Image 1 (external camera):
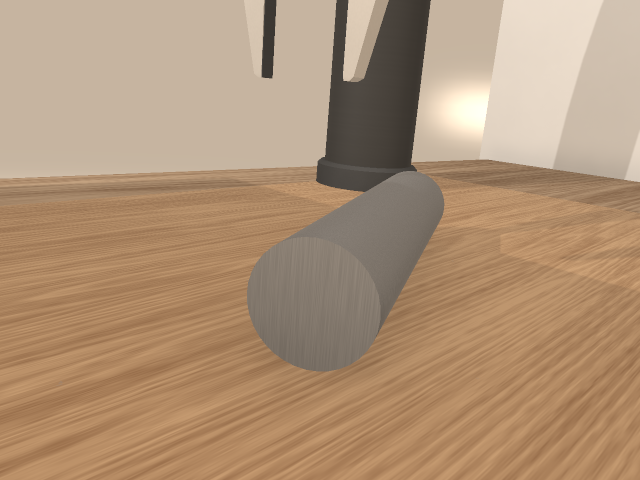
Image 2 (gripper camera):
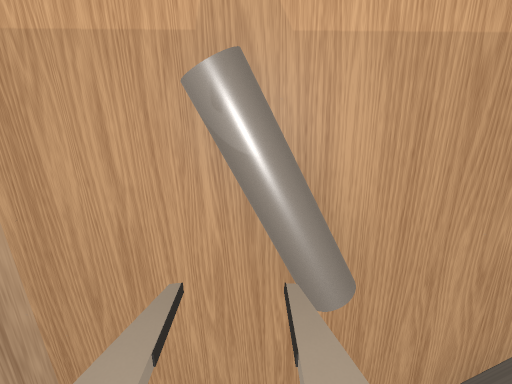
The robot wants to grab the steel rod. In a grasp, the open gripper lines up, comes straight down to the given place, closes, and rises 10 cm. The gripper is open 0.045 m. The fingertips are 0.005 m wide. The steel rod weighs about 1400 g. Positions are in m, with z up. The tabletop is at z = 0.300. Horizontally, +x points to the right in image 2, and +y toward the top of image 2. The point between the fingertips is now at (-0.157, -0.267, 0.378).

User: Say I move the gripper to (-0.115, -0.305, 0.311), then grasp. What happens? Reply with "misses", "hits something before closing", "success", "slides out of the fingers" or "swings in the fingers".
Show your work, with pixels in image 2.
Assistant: Open fingertips: (268, 270) and (329, 270)
Their height above the table: 0.011 m
Way in: a finger hits the steel rod at (340, 296).
Answer: hits something before closing

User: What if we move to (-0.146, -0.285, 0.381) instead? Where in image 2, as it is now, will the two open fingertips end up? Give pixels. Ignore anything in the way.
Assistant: (207, 323) and (305, 323)

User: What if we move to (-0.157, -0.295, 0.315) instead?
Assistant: (209, 262) and (273, 262)

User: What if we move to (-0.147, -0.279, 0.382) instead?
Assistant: (204, 315) and (305, 315)

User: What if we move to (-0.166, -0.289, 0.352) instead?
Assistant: (182, 290) and (261, 290)
